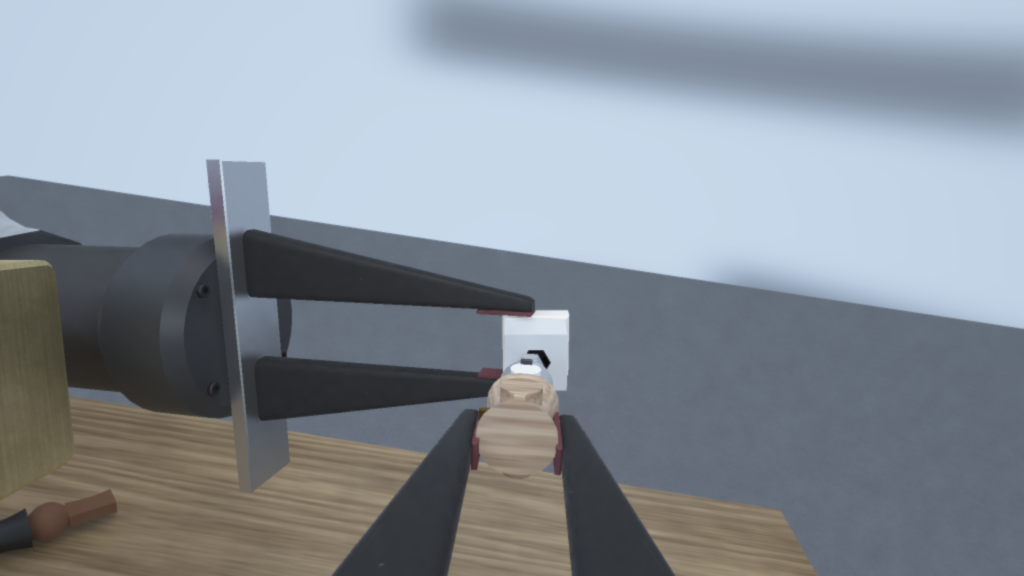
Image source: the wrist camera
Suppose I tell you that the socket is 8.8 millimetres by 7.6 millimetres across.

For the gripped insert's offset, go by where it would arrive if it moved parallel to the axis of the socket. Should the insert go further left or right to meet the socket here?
right

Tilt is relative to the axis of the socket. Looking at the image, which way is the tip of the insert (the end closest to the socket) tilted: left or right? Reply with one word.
right

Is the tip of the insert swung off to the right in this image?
Yes.

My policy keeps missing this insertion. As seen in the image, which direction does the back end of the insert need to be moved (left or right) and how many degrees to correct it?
Right, 3.2 degrees
